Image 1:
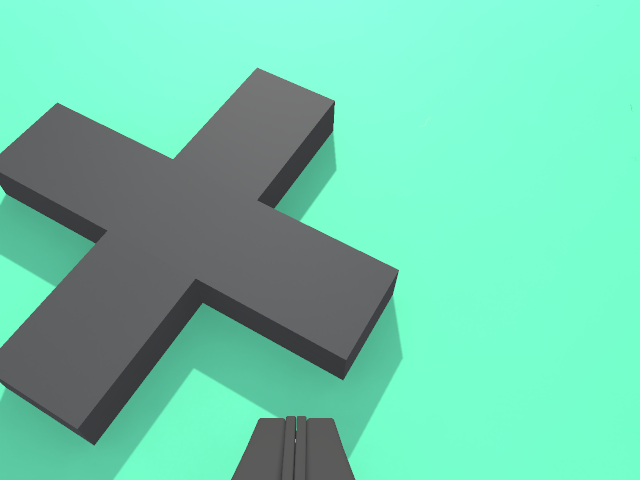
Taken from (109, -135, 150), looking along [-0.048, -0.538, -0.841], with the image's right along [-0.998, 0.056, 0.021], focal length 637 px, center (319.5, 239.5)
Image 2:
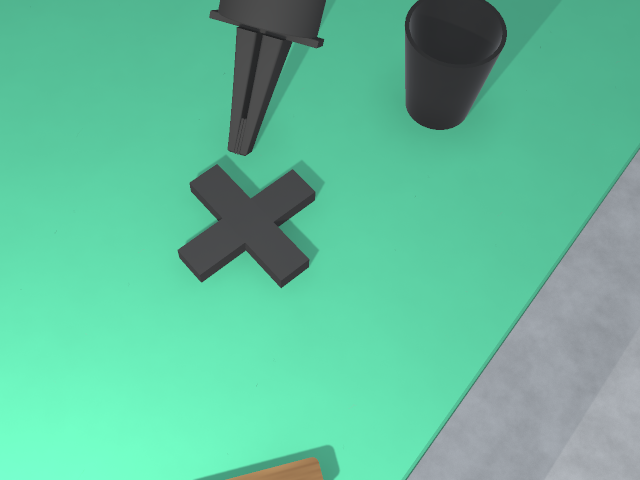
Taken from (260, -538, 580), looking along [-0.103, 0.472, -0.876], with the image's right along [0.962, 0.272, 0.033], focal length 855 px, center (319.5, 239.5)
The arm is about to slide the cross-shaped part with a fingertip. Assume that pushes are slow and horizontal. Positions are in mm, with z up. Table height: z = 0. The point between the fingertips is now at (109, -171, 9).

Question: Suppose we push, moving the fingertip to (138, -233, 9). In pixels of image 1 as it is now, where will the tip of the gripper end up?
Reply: (178, 222)

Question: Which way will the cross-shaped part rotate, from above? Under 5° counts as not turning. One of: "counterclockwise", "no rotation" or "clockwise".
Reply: no rotation

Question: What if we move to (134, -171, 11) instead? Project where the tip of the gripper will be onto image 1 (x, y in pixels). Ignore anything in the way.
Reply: (179, 452)

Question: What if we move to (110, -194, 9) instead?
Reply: (289, 352)

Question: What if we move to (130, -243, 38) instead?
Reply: (195, 116)

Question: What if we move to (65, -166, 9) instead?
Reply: (500, 464)
